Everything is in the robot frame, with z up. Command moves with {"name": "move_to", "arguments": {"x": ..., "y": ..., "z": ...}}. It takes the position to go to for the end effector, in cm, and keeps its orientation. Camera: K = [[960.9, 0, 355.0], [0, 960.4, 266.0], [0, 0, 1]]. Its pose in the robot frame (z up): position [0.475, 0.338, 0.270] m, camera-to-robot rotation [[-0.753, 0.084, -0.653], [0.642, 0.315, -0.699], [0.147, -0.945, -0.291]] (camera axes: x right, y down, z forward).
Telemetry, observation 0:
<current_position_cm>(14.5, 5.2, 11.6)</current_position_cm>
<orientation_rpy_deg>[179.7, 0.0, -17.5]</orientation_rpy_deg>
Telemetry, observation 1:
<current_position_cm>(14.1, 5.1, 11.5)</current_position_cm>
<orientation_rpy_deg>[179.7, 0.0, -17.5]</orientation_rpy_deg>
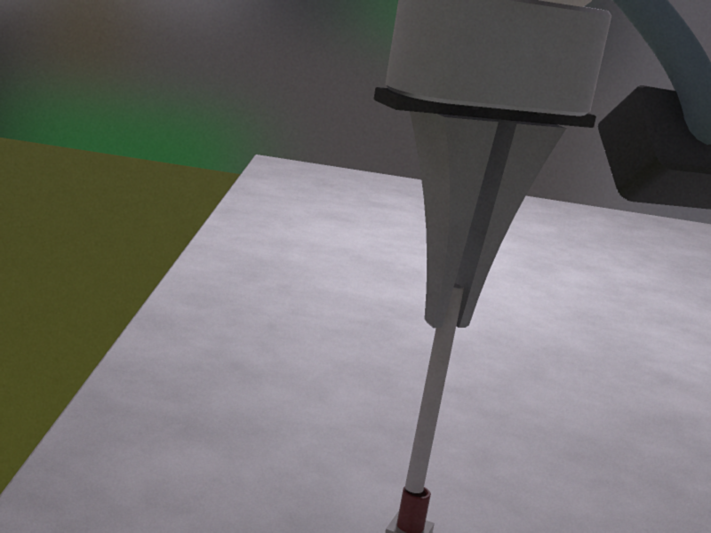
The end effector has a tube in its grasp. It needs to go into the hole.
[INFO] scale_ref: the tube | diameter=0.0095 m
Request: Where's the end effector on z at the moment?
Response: 11.5 cm
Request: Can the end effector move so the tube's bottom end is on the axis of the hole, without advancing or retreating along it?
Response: {"name": "move_to", "arguments": {"x": 14.0, "y": 5.2, "z": 11.5}}
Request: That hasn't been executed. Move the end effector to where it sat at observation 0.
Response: {"name": "move_to", "arguments": {"x": 14.5, "y": 5.2, "z": 11.6}}
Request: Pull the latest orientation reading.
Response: [179.7, 0.0, -17.5]
